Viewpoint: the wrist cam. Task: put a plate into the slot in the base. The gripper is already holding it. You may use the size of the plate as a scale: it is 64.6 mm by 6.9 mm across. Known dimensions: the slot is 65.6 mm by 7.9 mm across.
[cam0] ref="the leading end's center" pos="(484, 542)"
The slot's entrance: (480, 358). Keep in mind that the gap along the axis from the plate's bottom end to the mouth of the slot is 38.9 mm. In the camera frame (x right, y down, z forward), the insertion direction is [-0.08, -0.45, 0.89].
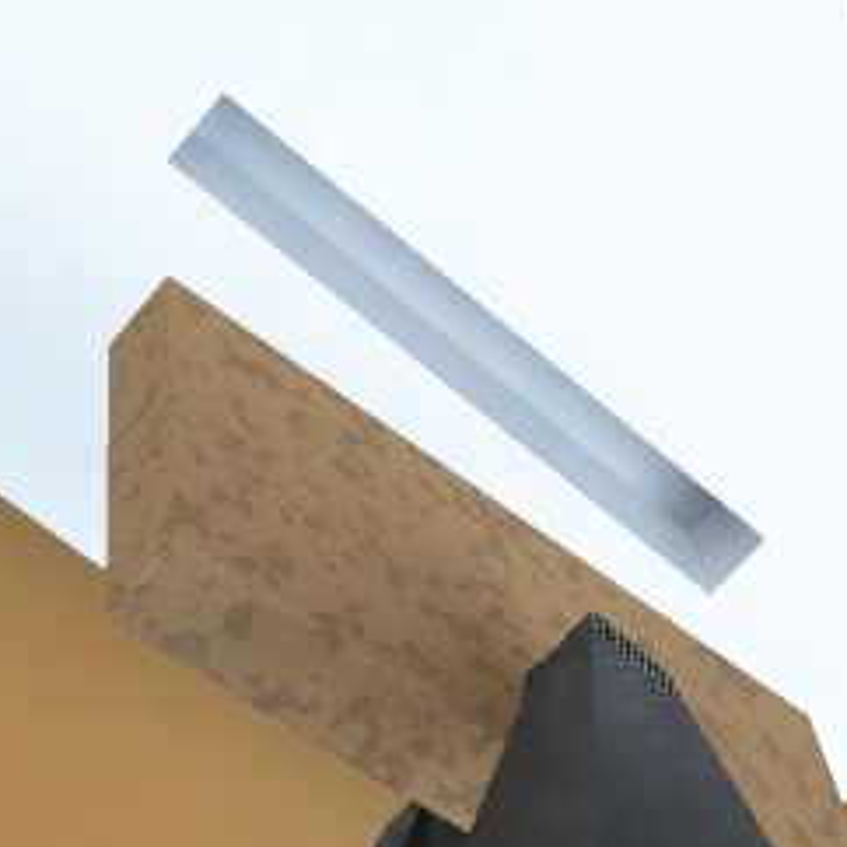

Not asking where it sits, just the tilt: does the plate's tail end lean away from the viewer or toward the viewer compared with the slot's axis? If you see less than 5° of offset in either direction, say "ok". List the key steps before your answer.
Leading end at (484, 542)
20 mm back along its center line: (519, 694)
If it were straight, that would be at (501, 666)
The difference has a component of 30.9 px away from the viewer
At about 12.66 px/mm, that's 30.9 / 12.66 = 2.4 mm
Its tail end leans asin(2.4 / 20) = 7° that way, so its leading end points toward the viewer
=> away
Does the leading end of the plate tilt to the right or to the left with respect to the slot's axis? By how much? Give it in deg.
left, 3°
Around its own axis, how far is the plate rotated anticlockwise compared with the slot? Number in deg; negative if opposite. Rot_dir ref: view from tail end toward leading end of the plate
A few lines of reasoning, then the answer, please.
Across its leading end, its midline runs from (455, 572) to (513, 511)
Matched to the slot, that would run from (454, 572) to (514, 511)
So it's rolled about 1° anticlockwise
=> +1
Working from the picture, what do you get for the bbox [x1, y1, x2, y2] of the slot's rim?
[166, 91, 766, 595]
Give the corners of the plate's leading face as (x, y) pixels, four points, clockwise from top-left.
(168, 273), (808, 713), (750, 768), (109, 343)
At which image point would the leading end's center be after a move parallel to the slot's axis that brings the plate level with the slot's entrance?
(459, 357)
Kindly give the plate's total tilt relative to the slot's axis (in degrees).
8°
